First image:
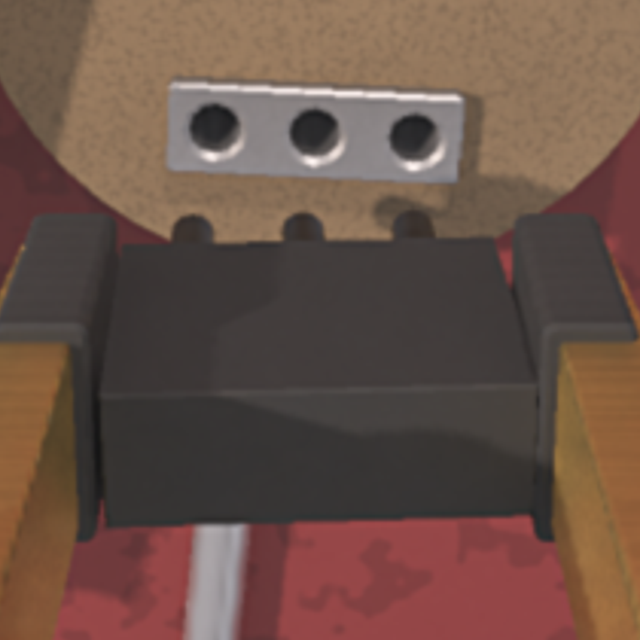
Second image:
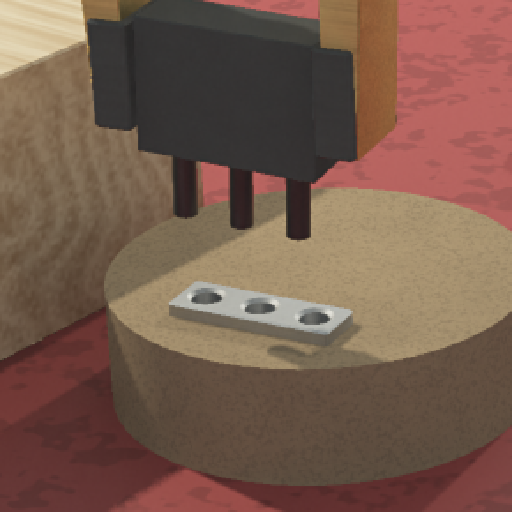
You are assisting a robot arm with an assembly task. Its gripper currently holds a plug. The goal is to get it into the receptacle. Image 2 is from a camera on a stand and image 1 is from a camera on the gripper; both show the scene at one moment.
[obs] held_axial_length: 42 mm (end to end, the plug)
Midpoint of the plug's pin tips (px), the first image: [302, 231]
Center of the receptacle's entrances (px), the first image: [315, 135]
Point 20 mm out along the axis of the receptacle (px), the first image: [315, 209]
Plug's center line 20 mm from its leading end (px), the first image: [310, 325]
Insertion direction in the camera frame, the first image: [0.00, -0.26, 0.97]
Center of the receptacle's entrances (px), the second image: [260, 305]
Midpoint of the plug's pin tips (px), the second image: [241, 224]
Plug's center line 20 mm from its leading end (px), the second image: [240, 128]
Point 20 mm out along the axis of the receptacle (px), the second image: [255, 212]
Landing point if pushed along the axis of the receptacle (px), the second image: [246, 311]
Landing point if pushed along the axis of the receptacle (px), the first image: [304, 160]
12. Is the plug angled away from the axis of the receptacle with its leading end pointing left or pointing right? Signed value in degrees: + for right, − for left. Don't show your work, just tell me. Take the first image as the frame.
-3
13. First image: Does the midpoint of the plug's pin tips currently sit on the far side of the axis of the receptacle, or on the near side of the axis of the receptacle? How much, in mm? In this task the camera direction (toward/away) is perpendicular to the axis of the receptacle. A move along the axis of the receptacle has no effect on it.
3.3 mm to the far side
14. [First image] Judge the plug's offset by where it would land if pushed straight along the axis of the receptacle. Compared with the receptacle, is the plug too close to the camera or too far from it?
Too far
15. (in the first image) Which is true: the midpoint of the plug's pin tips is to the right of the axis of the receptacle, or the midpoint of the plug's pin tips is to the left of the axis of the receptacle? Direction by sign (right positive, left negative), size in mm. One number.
-1.3
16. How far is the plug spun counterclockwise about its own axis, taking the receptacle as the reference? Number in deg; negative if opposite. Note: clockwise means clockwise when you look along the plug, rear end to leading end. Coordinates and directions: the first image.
3
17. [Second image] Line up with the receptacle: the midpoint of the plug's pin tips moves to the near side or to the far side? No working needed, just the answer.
Far side
